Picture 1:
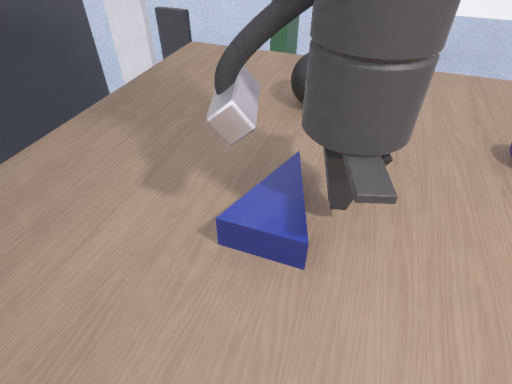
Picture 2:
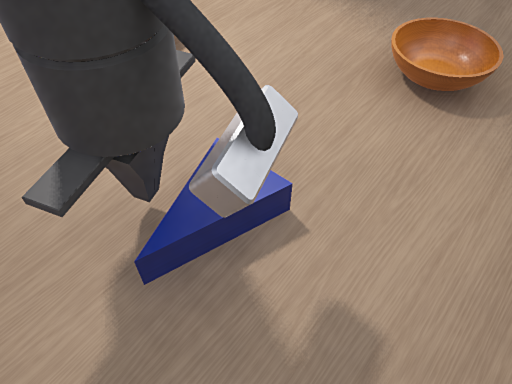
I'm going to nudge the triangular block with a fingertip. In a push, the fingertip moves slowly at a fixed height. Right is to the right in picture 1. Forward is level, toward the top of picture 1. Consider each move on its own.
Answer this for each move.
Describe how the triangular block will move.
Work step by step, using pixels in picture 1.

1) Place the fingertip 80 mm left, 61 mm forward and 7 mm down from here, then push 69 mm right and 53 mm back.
Center of mass: [275, 212]
Path: [239, 165] to [320, 204]
Looking along the push, its line passes 37 mm left of the center of mass.
Pushing on the left turns it clockwise.
Answer: It slides, and turns clockwise by about 50° (seen from above).

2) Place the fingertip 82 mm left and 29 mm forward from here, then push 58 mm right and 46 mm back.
Center of mass: [275, 212]
Path: [235, 181] to [309, 219]
Looking along the push, its line passes 10 mm left of the center of mass.
Pushing on the left turns it clockwise.
Answer: It slides, and turns clockwise by about 55° (seen from above).
